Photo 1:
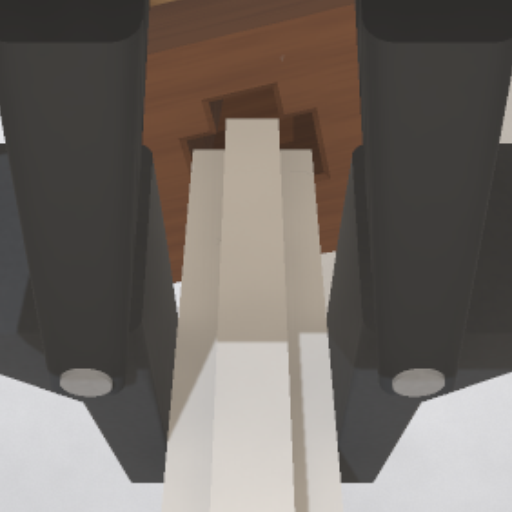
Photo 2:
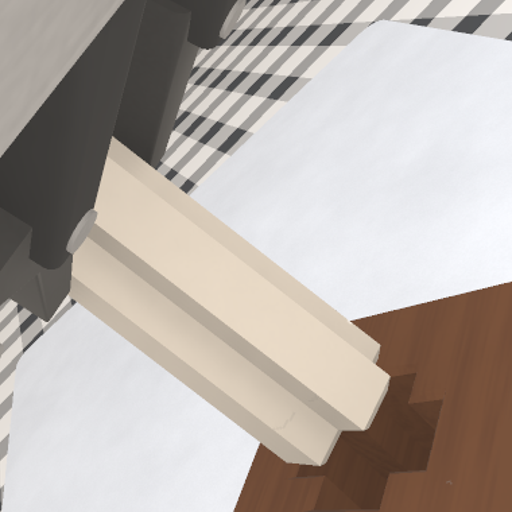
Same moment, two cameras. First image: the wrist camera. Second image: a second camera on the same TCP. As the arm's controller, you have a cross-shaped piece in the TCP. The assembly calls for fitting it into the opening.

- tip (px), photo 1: (252, 167)
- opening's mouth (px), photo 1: (255, 159)
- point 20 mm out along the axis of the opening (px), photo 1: (251, 209)
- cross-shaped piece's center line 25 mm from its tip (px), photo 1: (252, 261)
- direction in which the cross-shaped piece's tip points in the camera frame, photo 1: [0.00, -0.73, 0.69]
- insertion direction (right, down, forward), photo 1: [0.03, -0.61, 0.79]
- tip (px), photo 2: (340, 409)
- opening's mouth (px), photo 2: (361, 436)
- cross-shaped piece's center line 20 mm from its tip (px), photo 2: (227, 322)
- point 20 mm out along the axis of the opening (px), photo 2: (265, 345)
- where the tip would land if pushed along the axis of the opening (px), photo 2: (366, 434)
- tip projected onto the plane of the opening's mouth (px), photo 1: (253, 154)
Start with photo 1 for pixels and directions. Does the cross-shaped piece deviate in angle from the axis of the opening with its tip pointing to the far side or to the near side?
near side
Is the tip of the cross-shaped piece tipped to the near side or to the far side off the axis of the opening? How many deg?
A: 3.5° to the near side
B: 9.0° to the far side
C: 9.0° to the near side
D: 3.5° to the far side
C
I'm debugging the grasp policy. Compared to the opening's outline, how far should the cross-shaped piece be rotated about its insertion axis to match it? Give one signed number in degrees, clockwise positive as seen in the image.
-13.8°
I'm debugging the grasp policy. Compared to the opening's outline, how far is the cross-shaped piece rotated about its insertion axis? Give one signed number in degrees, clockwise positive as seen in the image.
13.8°
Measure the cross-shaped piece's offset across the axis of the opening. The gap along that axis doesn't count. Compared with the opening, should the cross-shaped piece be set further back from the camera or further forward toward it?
Further back
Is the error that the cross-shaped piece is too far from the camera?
No
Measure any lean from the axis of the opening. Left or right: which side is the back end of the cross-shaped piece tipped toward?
Right
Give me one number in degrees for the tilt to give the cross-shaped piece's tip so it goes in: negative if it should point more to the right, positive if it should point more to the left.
-2.6°
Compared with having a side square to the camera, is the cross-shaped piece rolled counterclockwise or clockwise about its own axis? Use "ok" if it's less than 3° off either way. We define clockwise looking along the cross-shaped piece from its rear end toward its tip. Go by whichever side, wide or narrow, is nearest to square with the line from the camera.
ok
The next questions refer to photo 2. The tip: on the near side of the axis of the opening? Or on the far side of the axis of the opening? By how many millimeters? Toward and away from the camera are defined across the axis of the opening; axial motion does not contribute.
0.5 mm to the near side
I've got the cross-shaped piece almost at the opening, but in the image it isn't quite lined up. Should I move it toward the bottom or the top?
bottom
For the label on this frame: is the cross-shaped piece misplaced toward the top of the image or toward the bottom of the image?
Top
